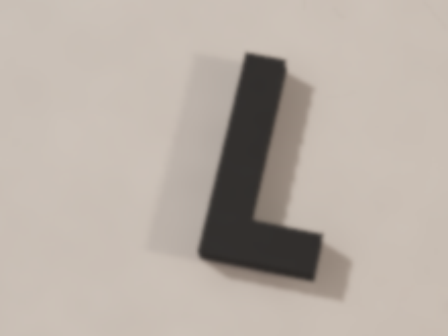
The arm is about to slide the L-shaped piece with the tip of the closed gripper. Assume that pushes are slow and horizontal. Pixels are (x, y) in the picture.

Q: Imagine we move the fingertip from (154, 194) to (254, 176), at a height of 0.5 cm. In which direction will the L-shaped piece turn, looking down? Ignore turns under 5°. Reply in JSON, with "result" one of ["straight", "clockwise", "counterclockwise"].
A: {"result": "straight"}
